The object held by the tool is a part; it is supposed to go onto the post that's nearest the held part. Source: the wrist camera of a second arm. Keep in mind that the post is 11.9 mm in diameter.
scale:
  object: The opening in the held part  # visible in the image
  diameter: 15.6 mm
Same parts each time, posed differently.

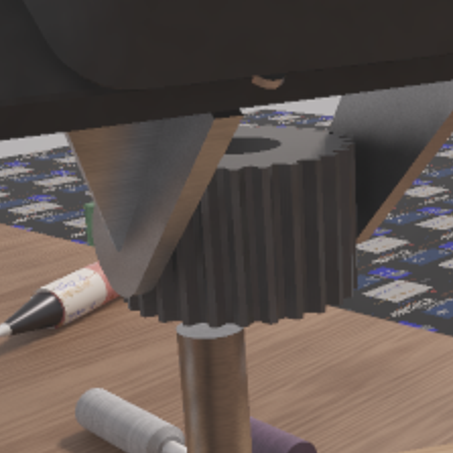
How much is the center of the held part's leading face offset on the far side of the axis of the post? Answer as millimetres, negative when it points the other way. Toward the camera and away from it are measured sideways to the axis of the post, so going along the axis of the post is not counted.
-9.4
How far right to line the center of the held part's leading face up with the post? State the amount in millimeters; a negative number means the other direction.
-5.7
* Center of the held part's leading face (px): (241, 288)
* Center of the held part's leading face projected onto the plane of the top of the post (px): (244, 342)

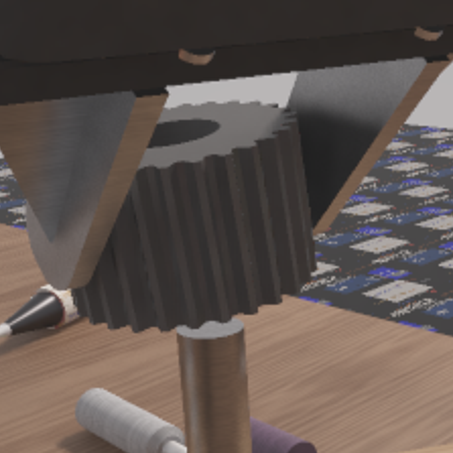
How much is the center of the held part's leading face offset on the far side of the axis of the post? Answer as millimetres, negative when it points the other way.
-15.9
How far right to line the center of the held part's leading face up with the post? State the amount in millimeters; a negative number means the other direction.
+1.6
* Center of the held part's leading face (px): (196, 280)
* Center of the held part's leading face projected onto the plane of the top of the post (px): (202, 359)

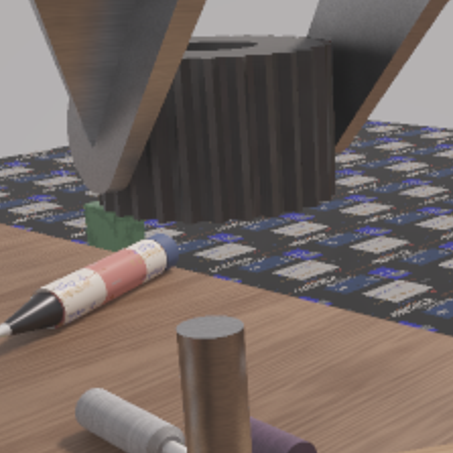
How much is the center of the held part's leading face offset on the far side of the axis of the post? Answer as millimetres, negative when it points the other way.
-4.6
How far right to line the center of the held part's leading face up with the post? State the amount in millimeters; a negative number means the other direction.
-3.1
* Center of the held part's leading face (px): (218, 195)
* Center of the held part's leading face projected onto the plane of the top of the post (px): (228, 334)

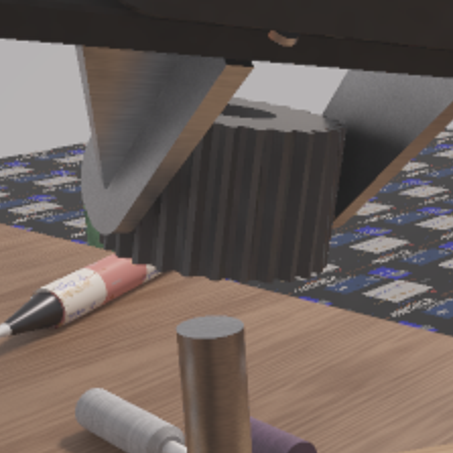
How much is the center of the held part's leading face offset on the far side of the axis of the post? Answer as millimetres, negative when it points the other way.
-1.5
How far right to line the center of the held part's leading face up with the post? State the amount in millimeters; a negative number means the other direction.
-1.7
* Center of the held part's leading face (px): (214, 250)
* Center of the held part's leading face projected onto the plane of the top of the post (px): (220, 328)

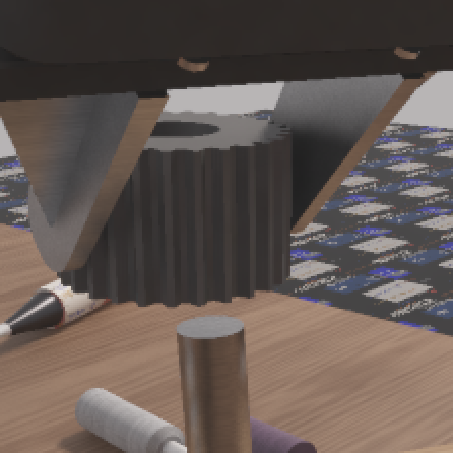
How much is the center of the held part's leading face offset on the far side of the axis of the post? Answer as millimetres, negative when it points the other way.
-4.3
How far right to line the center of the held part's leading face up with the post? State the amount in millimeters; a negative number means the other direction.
+5.0
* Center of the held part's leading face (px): (175, 271)
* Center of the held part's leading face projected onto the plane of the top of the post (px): (181, 337)

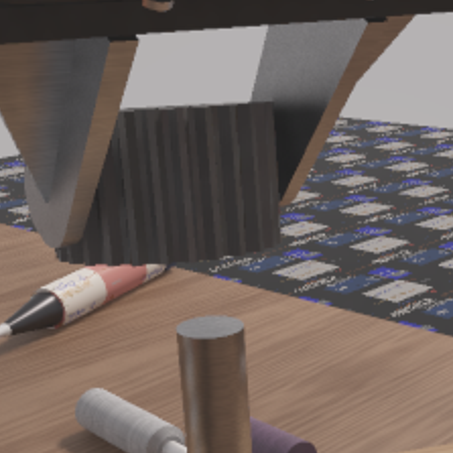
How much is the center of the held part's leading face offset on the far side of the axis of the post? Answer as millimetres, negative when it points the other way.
+2.4
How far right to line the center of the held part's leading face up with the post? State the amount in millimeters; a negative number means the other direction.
+5.7
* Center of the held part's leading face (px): (170, 248)
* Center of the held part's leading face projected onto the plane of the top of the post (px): (177, 324)

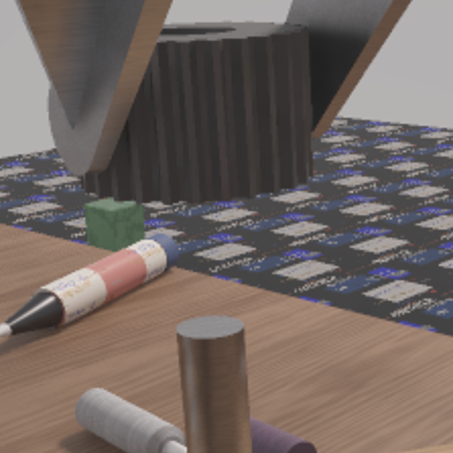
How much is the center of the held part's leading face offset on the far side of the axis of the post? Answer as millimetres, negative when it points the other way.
0.0
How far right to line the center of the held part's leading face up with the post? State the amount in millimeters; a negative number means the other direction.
0.0
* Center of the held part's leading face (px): (198, 178)
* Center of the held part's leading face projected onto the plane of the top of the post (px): (210, 326)

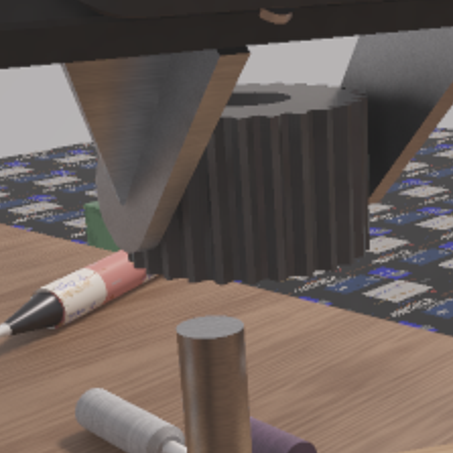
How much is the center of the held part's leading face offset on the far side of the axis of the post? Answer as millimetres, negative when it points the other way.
-12.3
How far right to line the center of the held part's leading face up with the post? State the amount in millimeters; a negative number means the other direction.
-7.5
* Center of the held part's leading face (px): (249, 248)
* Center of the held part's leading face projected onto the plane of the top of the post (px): (255, 348)
